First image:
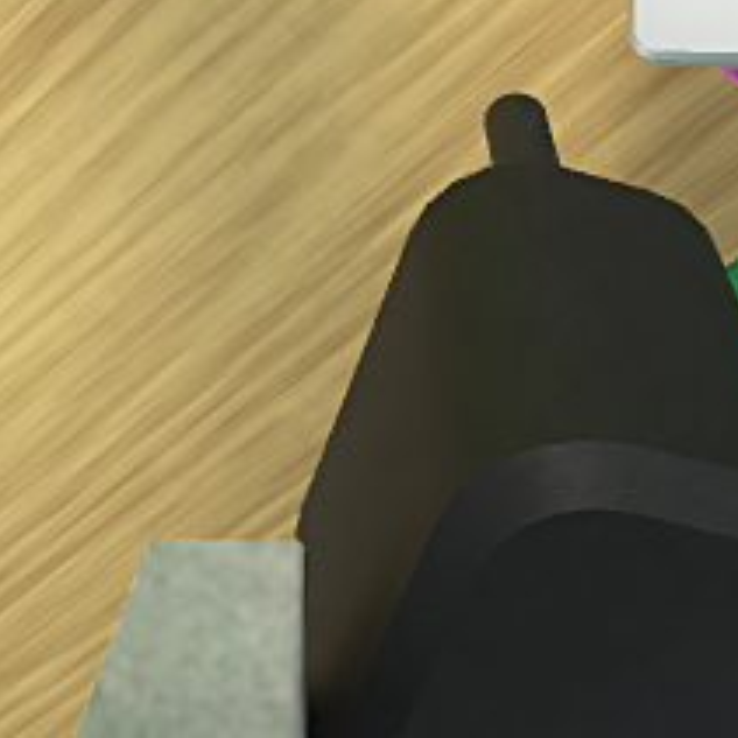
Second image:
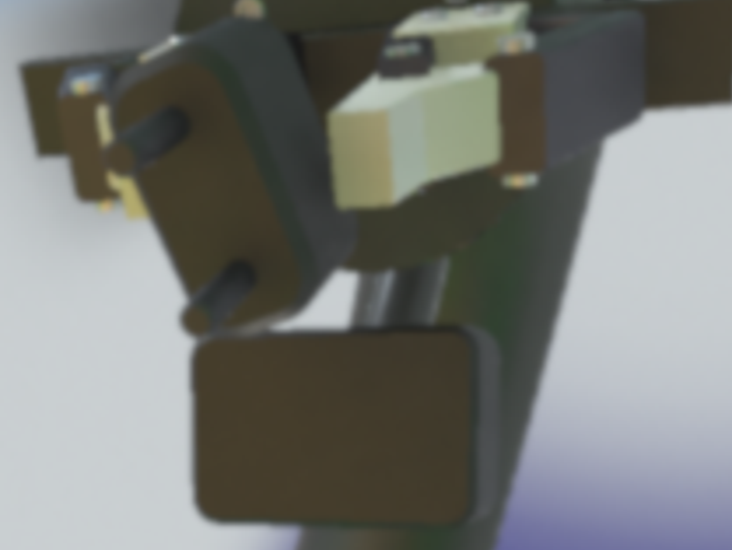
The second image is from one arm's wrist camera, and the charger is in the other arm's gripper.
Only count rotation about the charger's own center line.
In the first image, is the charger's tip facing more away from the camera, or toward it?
Away
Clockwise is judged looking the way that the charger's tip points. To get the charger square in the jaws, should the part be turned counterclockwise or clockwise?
Counterclockwise
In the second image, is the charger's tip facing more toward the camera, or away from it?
Toward
